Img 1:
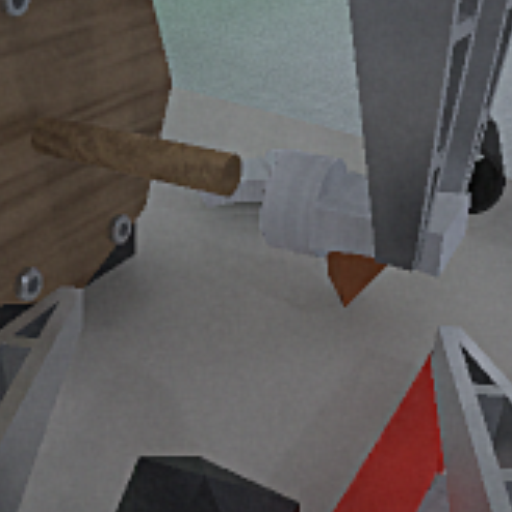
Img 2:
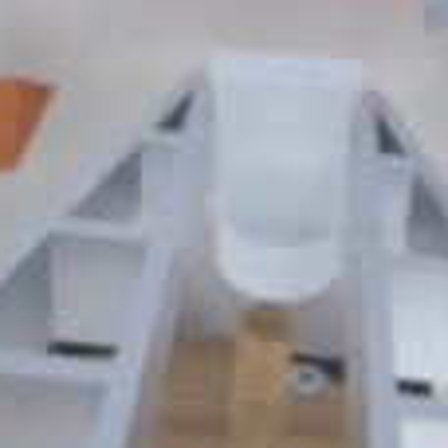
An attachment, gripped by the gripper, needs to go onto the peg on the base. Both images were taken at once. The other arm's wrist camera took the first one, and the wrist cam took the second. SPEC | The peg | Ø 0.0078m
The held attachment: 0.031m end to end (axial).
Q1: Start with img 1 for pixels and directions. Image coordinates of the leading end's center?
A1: [280, 197]
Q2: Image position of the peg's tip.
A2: [231, 175]
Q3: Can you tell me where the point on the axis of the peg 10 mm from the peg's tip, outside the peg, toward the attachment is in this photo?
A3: [283, 186]
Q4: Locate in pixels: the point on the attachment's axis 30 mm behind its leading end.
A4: [450, 233]
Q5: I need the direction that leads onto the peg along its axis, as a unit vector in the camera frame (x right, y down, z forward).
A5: [-0.88, -0.22, 0.42]
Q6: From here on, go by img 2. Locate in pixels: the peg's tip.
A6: [267, 321]
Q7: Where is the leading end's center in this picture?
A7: [278, 259]
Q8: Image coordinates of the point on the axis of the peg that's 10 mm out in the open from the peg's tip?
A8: [273, 267]
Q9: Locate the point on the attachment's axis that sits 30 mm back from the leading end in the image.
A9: [286, 75]
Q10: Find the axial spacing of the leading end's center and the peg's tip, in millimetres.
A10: 10.0 mm
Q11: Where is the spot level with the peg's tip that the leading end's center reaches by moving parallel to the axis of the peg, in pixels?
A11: [272, 312]
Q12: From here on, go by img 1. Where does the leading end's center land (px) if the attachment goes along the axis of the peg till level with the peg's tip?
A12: [229, 186]
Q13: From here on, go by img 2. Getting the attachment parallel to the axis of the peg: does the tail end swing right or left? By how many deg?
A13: Right, 3°
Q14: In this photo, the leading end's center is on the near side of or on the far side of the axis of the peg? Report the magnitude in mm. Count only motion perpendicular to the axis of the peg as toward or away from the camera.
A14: Far side, 1.9 mm
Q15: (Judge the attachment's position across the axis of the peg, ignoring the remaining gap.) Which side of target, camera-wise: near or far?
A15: Far.
